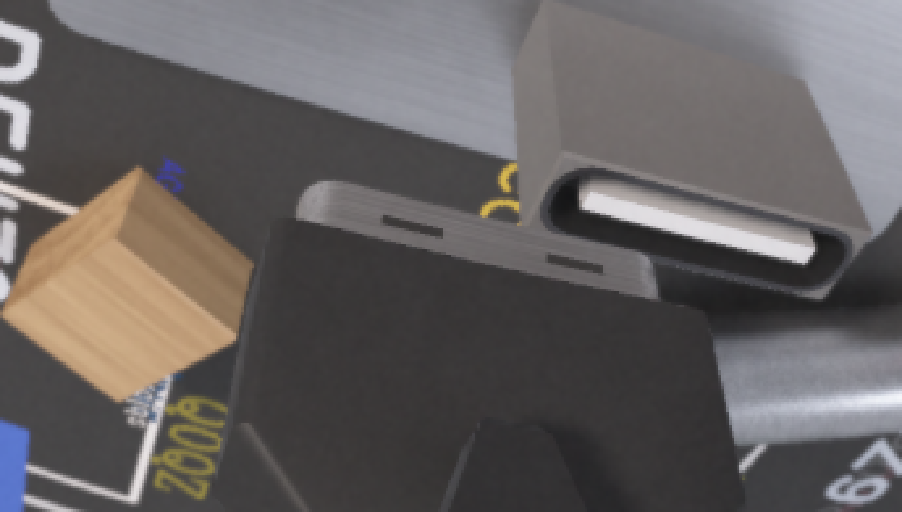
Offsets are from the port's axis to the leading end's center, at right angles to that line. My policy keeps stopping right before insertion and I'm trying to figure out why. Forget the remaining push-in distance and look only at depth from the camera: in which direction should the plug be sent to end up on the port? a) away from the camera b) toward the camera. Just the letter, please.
a
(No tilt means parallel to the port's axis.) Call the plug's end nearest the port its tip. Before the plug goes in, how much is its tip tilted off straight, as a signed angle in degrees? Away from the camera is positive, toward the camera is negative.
-2°
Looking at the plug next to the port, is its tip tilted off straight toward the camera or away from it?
Its tip is tilted off toward the camera.
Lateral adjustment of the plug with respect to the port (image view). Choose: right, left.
Right
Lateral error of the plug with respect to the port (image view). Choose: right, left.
Left
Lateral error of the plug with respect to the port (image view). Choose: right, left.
Left
